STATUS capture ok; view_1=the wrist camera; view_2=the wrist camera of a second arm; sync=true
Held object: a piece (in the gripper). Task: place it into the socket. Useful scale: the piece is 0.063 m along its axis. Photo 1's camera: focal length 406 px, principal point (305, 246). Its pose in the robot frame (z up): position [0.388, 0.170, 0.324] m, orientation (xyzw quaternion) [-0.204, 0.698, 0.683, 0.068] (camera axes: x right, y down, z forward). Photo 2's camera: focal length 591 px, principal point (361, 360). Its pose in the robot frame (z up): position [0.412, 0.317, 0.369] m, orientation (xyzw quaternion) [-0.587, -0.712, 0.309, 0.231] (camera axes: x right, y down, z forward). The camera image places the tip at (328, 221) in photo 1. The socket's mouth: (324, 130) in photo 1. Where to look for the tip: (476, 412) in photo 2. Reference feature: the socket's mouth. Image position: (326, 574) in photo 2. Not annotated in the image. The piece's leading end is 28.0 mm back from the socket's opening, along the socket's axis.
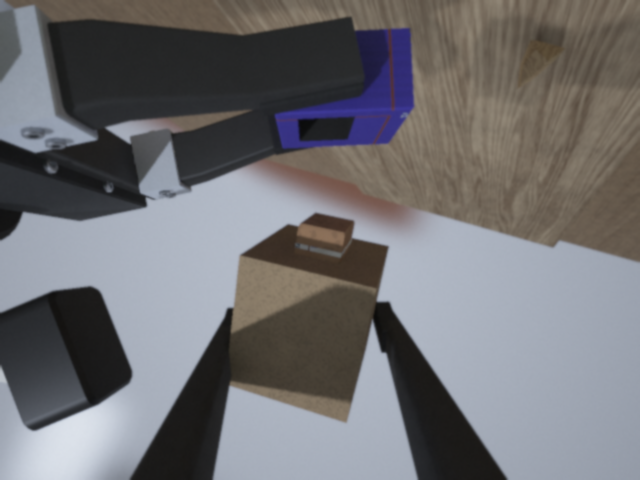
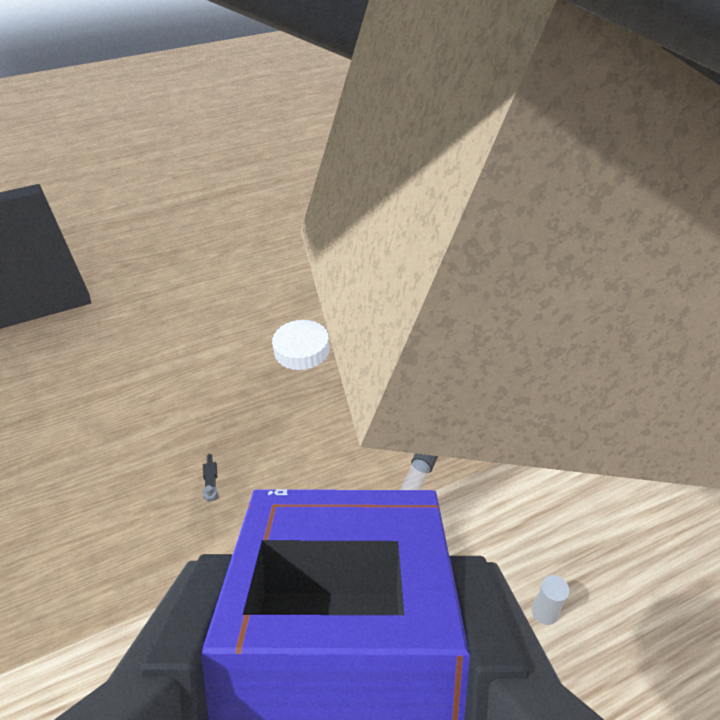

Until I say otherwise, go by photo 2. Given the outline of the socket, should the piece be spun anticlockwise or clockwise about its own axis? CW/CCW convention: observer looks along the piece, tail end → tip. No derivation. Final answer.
clockwise

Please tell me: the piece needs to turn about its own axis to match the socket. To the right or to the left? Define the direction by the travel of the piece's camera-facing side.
left

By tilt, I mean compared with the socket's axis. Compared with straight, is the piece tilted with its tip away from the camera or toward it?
It's tilted with its tip away from the camera.

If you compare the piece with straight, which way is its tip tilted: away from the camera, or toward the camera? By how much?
Away from the camera, 10 degrees

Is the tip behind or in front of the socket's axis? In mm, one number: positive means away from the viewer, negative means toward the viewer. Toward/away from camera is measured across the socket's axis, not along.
2.7

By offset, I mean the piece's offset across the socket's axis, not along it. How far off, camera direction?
2.7 mm too far from the camera.

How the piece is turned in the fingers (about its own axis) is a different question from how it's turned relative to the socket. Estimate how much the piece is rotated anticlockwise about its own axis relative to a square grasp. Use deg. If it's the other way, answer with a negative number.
16

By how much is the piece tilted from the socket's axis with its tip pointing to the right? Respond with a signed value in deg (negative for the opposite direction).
-19
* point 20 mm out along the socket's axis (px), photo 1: (327, 191)
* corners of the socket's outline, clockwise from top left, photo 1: (297, 118), (355, 116), (347, 139), (299, 141)
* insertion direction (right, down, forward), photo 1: [-0.04, -1.00, 0.03]
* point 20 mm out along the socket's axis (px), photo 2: (324, 464)
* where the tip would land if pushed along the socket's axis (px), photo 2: (464, 570)
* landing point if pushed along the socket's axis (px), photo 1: (325, 148)

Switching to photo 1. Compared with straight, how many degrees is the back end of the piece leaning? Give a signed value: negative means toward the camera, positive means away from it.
+18°

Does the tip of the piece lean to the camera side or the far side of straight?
It leans to the camera side, by 18°.
